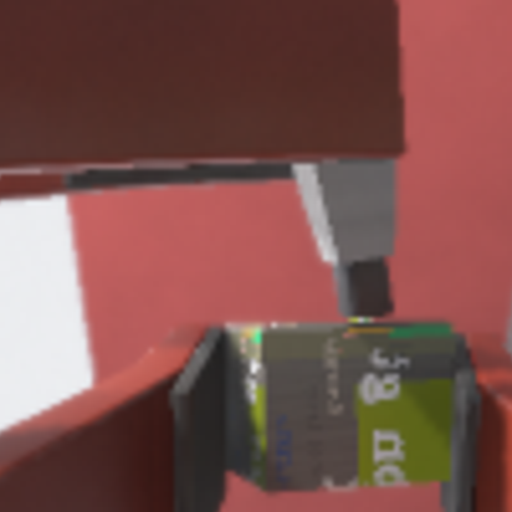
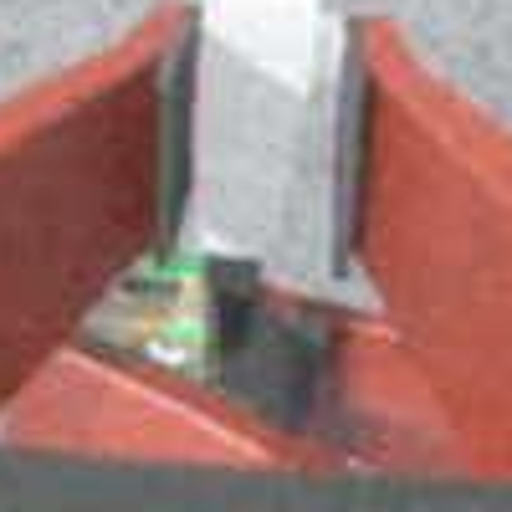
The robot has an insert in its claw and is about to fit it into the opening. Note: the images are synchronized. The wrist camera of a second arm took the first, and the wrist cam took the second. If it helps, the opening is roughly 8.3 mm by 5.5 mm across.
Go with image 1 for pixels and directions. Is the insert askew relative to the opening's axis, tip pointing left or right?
Right

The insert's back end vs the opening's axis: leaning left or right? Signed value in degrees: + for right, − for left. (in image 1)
-7
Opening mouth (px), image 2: (152, 285)
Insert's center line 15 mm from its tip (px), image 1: (347, 183)
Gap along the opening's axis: 0.7 mm
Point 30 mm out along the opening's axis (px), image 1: (333, 77)
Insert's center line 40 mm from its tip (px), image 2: (263, 12)
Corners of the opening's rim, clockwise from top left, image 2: (125, 276), (183, 279), (179, 295), (119, 291)
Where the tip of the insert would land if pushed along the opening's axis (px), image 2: (230, 289)
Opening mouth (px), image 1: (341, 322)
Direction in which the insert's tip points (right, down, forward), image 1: [0.15, 0.97, 0.20]
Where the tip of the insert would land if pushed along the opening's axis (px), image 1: (367, 321)

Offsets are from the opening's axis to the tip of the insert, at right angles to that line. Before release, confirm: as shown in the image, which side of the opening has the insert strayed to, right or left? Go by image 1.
Right
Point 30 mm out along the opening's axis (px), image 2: (152, 75)

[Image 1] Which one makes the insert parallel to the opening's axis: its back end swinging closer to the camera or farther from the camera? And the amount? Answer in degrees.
Farther, 8°
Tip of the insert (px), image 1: (367, 315)

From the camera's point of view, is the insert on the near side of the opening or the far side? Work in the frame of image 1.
The near side.
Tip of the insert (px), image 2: (230, 284)

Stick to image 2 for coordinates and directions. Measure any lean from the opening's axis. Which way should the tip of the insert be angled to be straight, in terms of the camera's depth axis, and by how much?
Toward the camera, 9°

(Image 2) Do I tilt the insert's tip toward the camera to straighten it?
Yes.

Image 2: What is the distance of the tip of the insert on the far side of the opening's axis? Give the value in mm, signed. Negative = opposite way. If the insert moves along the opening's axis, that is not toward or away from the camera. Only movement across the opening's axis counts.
-1.0
